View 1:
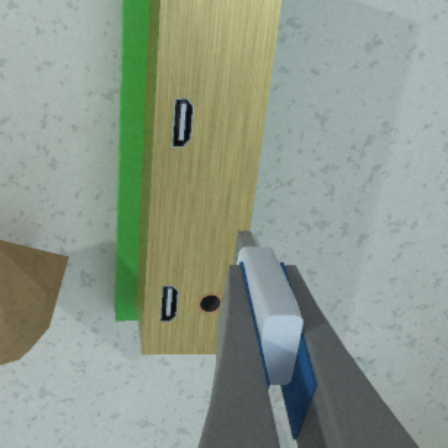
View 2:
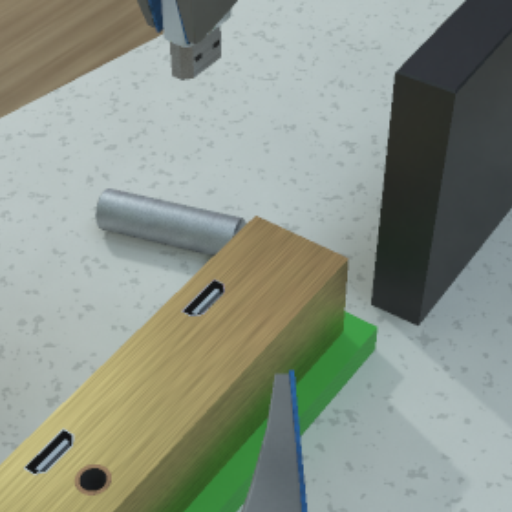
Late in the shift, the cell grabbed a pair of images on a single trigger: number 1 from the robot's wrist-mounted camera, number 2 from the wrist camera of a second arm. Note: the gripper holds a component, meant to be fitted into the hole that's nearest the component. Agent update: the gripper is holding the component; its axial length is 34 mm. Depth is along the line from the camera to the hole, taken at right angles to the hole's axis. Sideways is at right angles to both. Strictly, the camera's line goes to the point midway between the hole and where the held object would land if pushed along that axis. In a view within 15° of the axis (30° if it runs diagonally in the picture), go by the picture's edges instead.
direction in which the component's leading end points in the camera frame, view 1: [0.00, -0.55, 0.84]

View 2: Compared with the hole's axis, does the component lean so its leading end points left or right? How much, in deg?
left, 1°
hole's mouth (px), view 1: (182, 123)
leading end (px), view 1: (243, 258)

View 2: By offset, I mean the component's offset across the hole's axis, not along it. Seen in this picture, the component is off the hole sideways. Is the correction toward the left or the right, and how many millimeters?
Toward the left, 2.9 mm
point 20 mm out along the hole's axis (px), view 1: (191, 150)
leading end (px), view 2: (199, 65)
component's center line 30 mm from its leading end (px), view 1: (273, 337)
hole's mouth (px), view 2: (205, 299)
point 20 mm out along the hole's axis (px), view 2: (201, 247)

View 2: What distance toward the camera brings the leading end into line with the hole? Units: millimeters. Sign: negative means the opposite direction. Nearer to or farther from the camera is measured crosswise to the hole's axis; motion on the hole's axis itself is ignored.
-2.8

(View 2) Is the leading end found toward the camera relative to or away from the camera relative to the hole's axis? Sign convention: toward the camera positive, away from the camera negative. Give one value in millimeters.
2.8
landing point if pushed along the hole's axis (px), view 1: (196, 123)
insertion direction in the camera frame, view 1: [0.00, -0.58, 0.82]
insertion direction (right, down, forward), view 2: [0.07, 0.59, 0.81]
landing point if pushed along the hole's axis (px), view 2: (216, 305)

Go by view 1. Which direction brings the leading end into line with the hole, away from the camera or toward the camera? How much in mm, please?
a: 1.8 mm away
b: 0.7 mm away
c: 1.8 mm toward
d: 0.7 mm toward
c

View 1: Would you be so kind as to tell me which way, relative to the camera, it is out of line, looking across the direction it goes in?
Away from the camera
